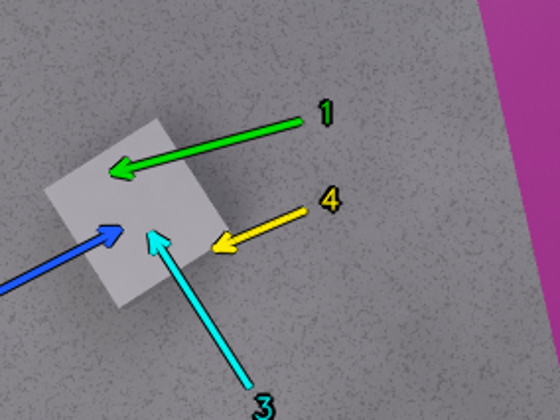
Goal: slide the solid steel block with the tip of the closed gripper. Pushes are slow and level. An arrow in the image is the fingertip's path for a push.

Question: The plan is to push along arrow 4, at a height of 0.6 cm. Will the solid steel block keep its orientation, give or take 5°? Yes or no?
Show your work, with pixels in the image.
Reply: The push goes from (304, 210) to (216, 248).
In the image, it goes mostly left.
The center of mass is at (141, 216).
The push's line passes below the center of mass.
Pushing left, below the center of mass, turns it clockwise.
Answer: No
